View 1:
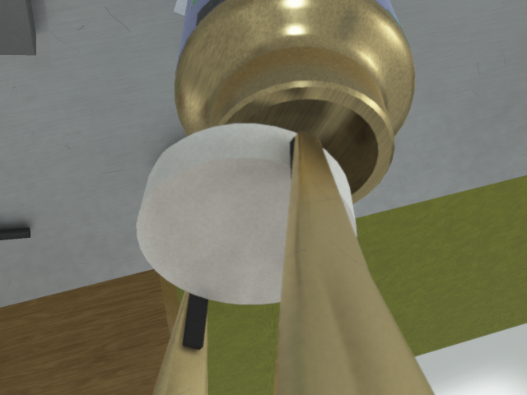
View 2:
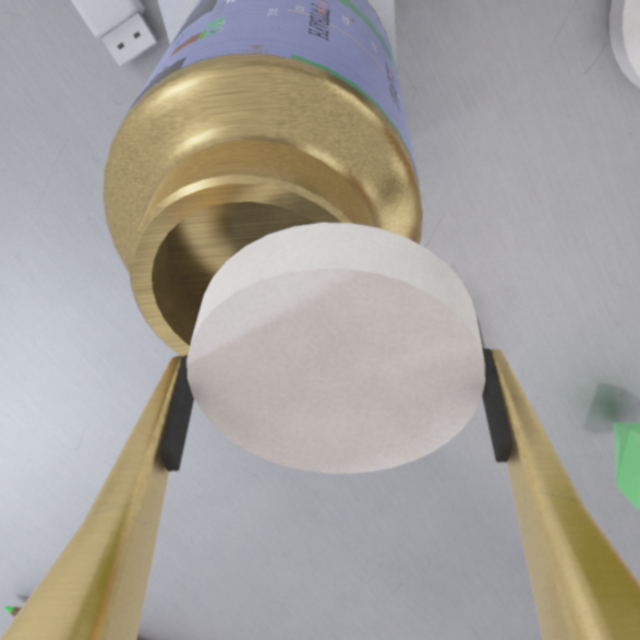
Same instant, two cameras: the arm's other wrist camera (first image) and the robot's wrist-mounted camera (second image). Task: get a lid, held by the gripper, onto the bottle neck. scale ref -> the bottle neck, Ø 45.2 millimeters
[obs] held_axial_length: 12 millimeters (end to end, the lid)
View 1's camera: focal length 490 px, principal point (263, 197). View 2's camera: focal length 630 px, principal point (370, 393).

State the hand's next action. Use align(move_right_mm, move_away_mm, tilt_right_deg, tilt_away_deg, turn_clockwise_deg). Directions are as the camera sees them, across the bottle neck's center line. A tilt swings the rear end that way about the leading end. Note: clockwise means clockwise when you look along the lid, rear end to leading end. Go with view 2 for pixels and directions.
align(-15.8, -4.8, 2, -4, 0)
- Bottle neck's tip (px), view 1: (301, 161)
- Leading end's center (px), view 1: (248, 206)
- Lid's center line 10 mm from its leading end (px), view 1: (247, 236)
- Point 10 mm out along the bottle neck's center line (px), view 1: (305, 191)
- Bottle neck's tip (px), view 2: (256, 295)
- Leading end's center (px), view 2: (339, 341)
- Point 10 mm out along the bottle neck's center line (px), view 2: (250, 329)
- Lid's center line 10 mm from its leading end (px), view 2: (337, 380)
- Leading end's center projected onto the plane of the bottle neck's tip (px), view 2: (339, 323)
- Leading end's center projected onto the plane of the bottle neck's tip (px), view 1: (248, 191)
